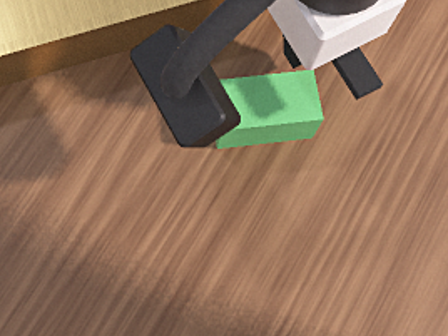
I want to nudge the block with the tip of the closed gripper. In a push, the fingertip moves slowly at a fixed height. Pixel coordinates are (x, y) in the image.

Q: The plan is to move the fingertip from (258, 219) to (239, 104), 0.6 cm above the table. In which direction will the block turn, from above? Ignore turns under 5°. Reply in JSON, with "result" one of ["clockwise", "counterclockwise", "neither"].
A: {"result": "clockwise"}
